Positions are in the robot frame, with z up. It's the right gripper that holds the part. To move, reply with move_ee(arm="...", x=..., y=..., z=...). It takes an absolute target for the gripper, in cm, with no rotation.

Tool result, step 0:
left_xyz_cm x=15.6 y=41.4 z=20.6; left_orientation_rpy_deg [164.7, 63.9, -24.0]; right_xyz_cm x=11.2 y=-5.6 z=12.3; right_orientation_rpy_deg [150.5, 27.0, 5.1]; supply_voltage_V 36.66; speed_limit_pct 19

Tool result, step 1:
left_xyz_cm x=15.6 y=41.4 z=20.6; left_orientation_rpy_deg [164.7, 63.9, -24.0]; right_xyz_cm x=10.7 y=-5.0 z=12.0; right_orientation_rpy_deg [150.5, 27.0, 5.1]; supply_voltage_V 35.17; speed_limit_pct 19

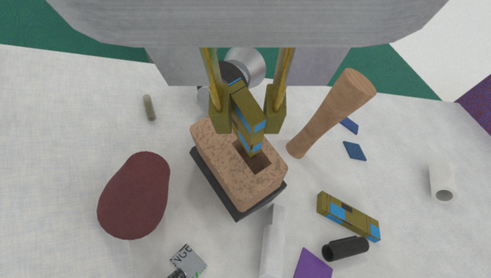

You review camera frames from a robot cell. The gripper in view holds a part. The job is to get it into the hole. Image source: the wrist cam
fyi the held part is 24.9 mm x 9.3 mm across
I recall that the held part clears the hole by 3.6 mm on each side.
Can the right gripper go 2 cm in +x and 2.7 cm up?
move_ee(arm="right", x=12.7, y=-5.0, z=14.7)
